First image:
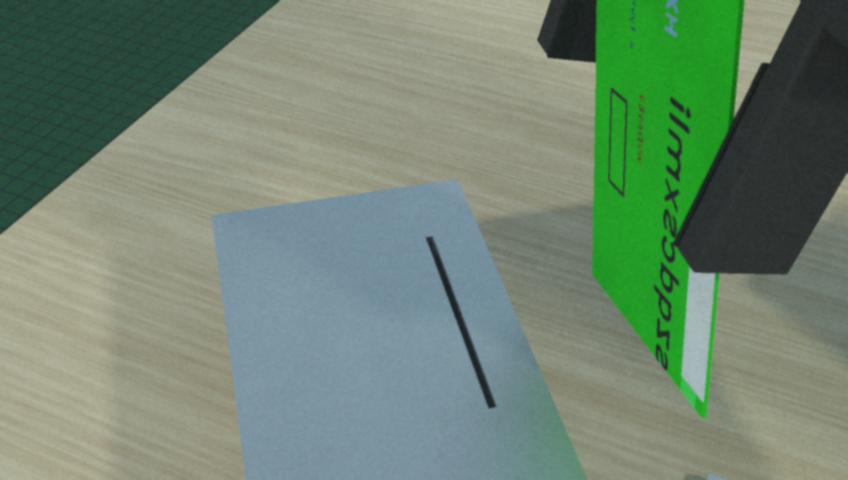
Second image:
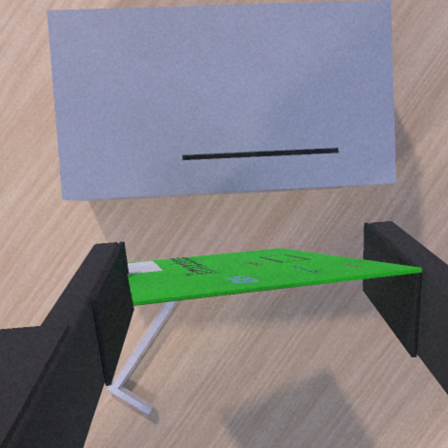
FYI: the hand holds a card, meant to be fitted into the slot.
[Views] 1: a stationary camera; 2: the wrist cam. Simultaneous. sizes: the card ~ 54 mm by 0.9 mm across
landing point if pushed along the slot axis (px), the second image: [205, 255]
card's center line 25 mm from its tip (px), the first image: [648, 236]
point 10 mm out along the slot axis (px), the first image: [459, 281]
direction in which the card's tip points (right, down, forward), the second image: [-0.25, -0.04, 0.97]
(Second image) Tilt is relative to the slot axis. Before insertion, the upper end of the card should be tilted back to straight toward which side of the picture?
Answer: Left
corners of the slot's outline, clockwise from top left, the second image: [184, 155], [336, 147], [337, 152], [184, 160]
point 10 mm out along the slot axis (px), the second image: [264, 150]
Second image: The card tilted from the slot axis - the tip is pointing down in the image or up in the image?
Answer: down
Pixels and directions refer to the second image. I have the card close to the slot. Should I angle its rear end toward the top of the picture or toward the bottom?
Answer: Bottom
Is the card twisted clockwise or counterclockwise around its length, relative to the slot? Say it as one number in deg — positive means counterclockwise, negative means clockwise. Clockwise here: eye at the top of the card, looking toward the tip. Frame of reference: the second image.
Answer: 1
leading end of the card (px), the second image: [205, 256]
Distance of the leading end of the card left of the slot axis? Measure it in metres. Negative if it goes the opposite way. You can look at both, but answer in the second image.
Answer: 0.0195
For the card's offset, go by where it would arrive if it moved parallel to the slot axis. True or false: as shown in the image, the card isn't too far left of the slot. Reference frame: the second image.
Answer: False
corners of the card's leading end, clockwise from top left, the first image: [594, 277], [597, 277], [702, 414], [698, 415]
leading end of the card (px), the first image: [643, 339]
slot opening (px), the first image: [458, 313]
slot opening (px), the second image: [261, 153]
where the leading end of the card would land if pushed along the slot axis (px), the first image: [639, 356]
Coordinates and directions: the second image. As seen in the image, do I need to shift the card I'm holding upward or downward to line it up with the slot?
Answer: upward
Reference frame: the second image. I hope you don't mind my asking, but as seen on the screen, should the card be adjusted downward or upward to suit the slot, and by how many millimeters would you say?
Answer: Upward, 35.4 mm
